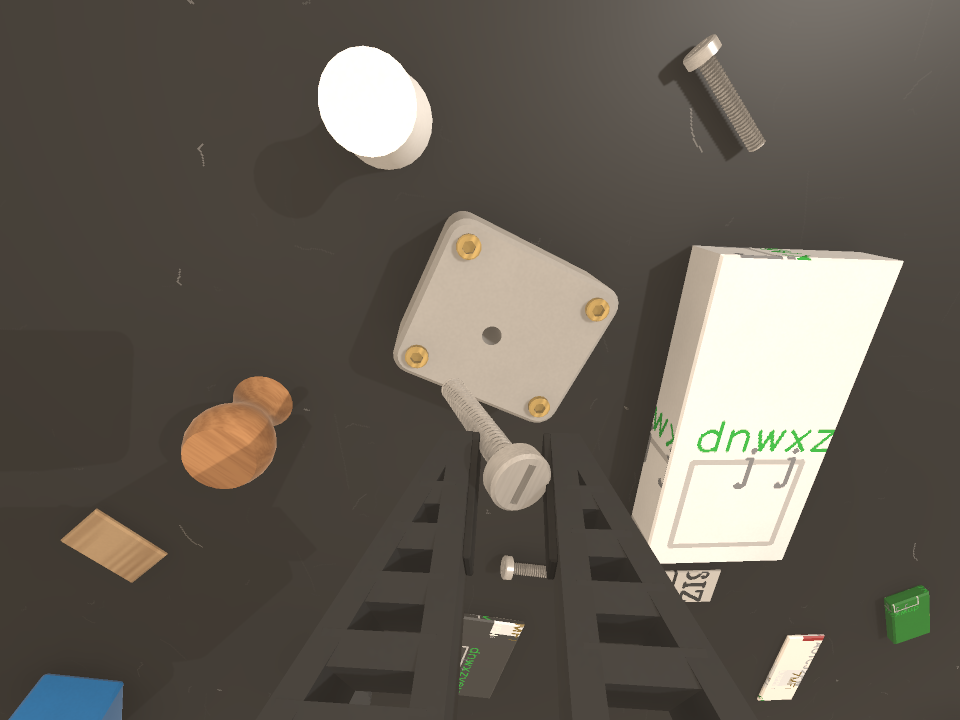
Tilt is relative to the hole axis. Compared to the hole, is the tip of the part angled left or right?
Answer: Left.
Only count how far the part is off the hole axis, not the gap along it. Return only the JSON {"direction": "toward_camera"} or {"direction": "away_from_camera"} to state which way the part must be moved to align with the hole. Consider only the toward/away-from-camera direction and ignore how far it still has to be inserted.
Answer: {"direction": "away_from_camera"}
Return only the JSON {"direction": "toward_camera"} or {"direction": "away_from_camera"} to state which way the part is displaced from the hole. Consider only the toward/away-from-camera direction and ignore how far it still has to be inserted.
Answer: {"direction": "toward_camera"}
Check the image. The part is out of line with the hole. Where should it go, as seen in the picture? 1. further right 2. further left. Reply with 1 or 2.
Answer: 1
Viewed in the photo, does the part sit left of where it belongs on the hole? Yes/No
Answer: Yes
